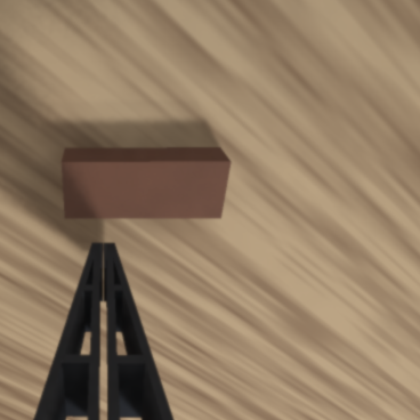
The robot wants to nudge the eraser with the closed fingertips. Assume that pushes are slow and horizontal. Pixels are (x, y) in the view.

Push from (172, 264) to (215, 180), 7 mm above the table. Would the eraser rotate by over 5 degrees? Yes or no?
Yes
